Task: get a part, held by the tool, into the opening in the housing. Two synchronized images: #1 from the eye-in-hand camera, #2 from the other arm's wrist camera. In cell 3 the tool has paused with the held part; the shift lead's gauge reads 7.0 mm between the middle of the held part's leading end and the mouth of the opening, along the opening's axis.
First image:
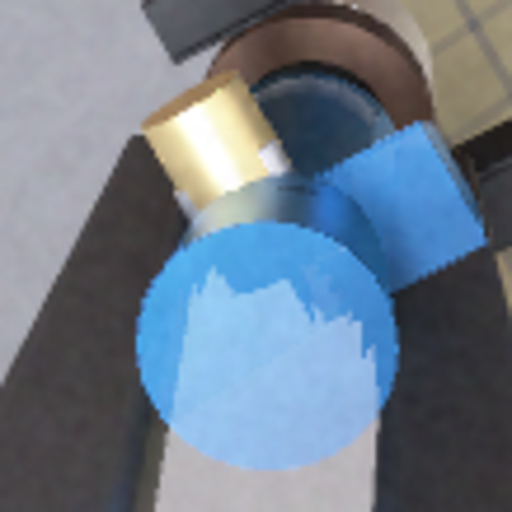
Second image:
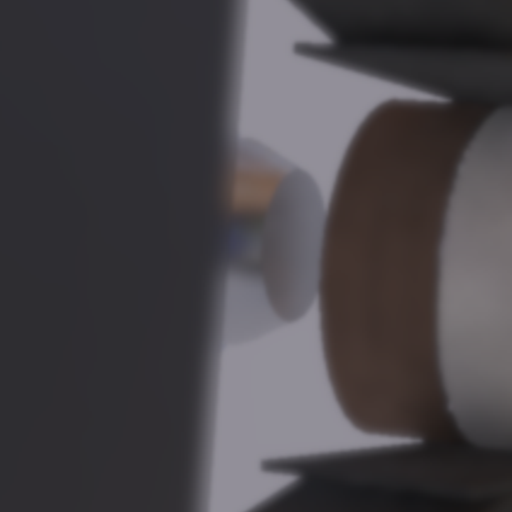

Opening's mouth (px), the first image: (311, 137)
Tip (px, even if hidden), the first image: (309, 144)
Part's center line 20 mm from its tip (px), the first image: (295, 211)
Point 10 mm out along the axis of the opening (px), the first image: (304, 166)
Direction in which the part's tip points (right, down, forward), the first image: [0.04, -0.13, 0.99]
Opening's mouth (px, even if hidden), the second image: (390, 267)
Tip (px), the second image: (295, 246)
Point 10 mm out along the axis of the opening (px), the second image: (262, 256)
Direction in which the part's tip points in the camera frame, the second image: [0.96, 0.09, -0.26]
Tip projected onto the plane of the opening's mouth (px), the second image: (387, 253)
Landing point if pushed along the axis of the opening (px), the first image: (314, 124)
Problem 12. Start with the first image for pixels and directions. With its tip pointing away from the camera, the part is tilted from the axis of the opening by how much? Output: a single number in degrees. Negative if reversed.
0
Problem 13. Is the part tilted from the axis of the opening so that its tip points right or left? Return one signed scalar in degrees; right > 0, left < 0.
0
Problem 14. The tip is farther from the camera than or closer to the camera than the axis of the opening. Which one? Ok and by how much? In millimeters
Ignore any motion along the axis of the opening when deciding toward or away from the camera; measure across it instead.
1.3 mm closer
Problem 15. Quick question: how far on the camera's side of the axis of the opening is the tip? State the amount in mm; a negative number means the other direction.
1.3
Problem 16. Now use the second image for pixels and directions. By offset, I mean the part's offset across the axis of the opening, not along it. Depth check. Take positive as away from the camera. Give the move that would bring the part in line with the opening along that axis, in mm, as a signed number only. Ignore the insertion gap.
+0.8
